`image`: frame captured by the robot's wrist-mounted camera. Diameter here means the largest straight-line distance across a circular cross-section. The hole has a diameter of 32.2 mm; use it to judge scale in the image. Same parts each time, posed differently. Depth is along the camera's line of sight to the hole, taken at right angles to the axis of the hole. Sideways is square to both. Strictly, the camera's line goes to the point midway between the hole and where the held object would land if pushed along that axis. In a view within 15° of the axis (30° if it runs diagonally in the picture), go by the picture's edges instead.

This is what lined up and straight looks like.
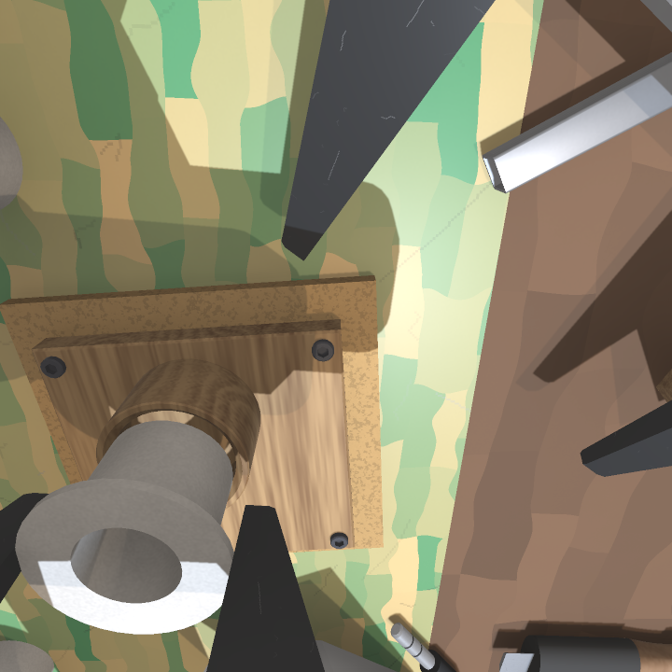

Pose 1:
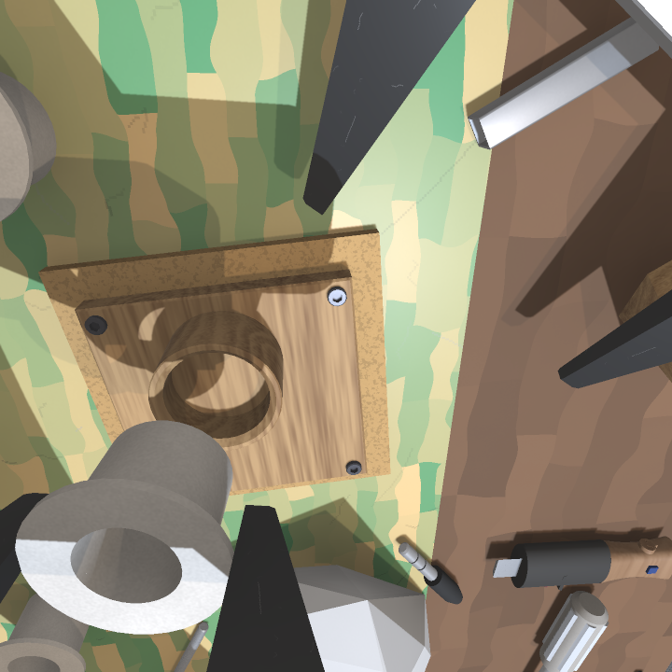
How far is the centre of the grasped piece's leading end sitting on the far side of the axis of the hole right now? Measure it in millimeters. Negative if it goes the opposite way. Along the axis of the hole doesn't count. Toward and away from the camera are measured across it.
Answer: 6.5
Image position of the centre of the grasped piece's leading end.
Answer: (170, 471)
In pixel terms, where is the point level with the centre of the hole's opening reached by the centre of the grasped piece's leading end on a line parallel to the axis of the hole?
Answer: (189, 413)

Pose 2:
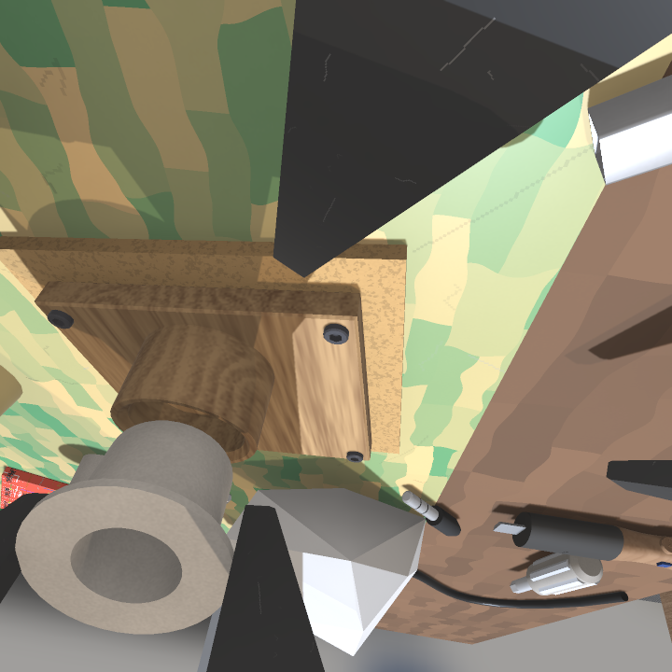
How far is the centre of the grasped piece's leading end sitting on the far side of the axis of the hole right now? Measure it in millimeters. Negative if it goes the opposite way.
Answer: 0.0
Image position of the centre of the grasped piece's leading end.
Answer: (170, 471)
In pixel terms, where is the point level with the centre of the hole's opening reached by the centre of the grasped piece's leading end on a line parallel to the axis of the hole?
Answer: (184, 435)

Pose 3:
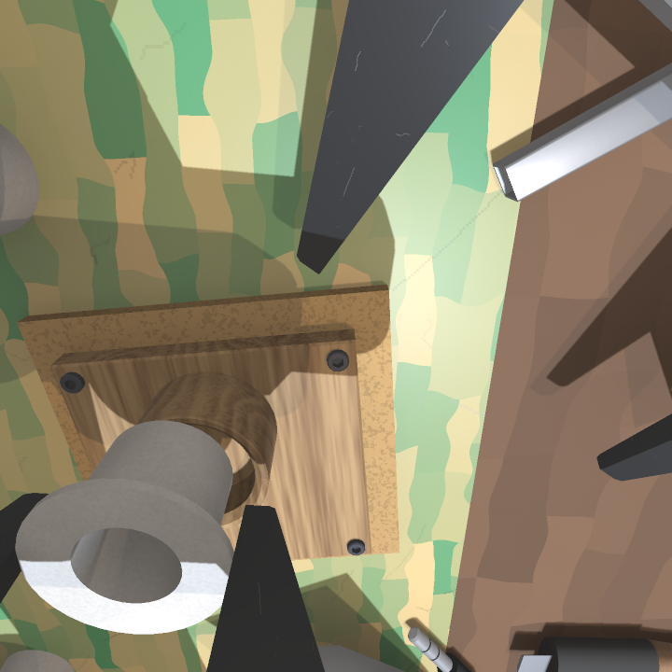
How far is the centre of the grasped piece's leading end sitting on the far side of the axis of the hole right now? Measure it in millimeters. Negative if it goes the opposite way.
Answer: -1.6
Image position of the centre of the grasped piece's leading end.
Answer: (170, 471)
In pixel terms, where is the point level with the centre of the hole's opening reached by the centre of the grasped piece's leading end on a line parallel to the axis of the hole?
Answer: (172, 467)

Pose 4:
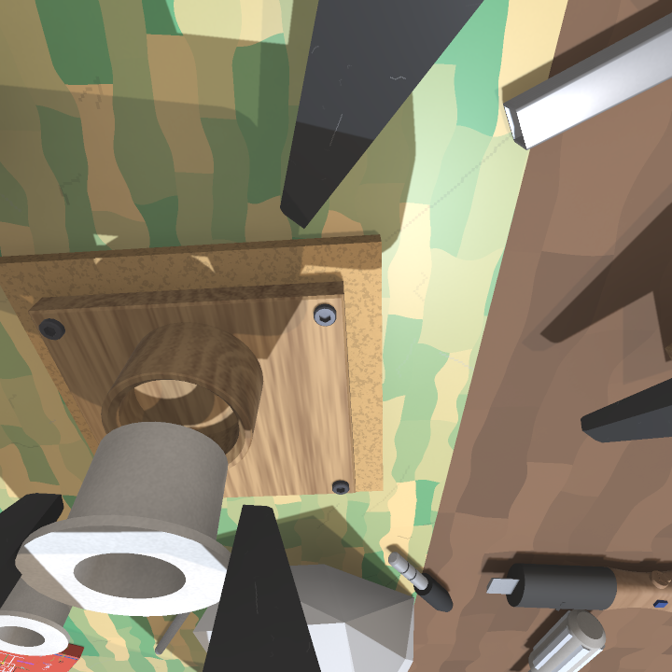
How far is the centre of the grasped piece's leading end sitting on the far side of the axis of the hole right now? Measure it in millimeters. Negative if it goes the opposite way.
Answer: 2.7
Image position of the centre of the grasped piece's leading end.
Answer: (164, 462)
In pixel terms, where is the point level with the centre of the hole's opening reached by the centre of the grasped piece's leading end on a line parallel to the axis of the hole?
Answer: (174, 436)

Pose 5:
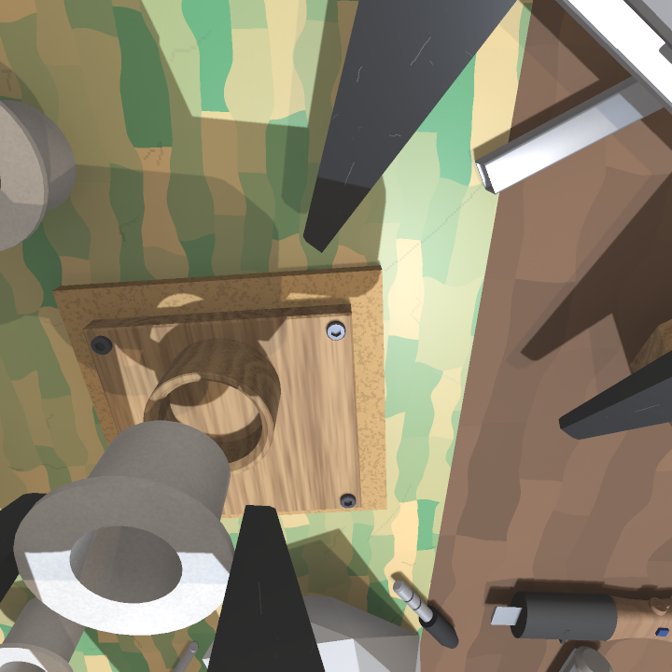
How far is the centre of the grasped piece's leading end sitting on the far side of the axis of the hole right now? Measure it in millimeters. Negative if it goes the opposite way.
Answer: -1.4
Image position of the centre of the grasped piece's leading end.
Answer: (168, 472)
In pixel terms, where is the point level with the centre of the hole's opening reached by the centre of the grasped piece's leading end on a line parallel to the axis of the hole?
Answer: (192, 419)
